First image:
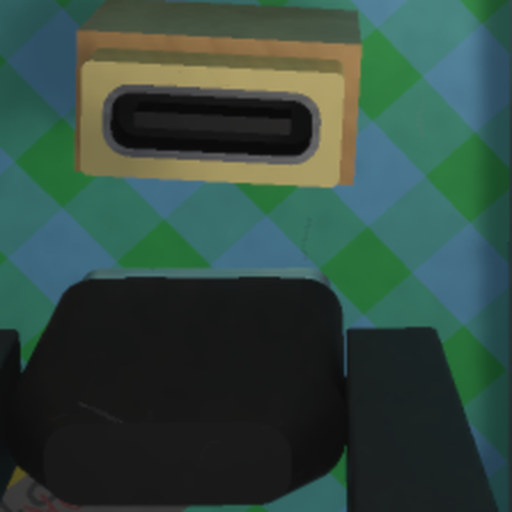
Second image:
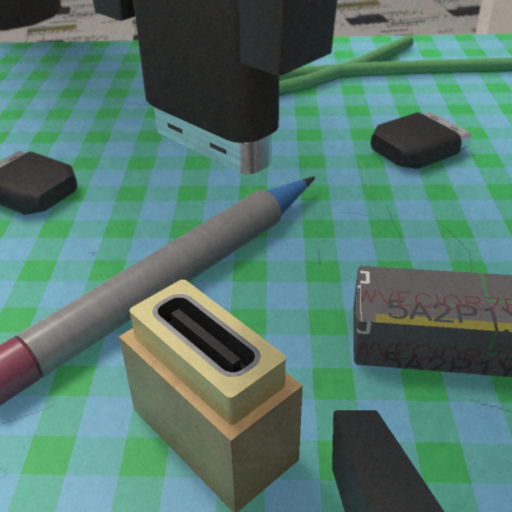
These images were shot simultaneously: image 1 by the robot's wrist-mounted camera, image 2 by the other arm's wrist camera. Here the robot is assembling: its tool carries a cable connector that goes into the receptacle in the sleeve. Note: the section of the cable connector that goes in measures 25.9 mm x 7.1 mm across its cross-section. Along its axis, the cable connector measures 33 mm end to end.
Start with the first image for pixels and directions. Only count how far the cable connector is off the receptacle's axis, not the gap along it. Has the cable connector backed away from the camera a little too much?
Yes
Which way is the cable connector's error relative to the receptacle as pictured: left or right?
Right
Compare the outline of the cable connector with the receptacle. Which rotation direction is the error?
Counterclockwise
